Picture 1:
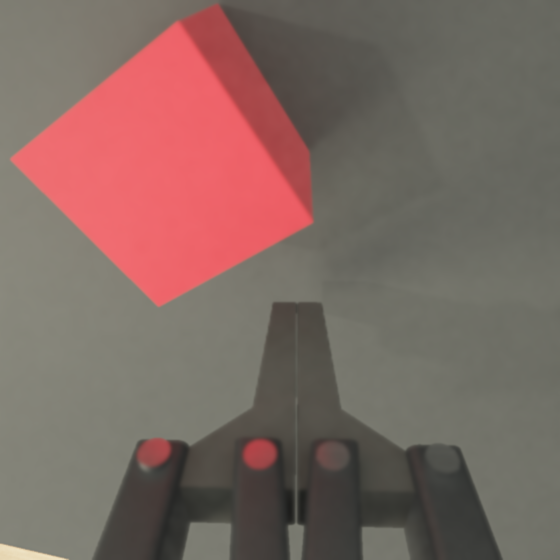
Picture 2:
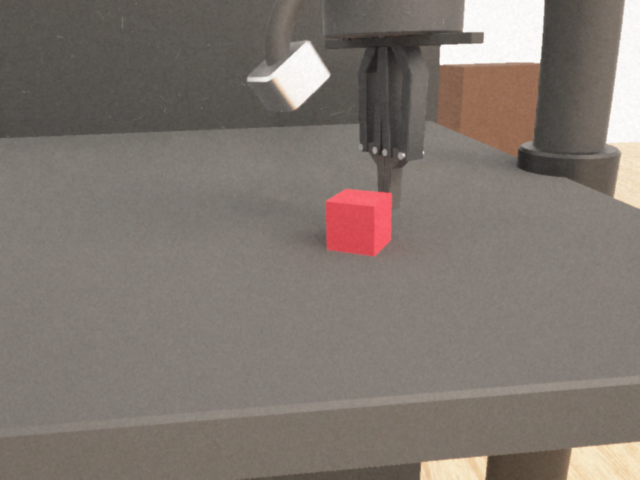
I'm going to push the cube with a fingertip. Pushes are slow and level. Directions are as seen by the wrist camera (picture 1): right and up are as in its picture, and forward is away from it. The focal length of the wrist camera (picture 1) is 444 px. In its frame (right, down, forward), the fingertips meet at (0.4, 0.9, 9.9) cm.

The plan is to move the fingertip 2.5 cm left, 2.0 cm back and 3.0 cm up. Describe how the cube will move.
It slides, and turns clockwise by about 35° (seen from above).

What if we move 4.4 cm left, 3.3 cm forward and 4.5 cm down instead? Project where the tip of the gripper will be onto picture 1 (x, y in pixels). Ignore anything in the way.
(143, 459)

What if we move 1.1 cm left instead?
(249, 319)
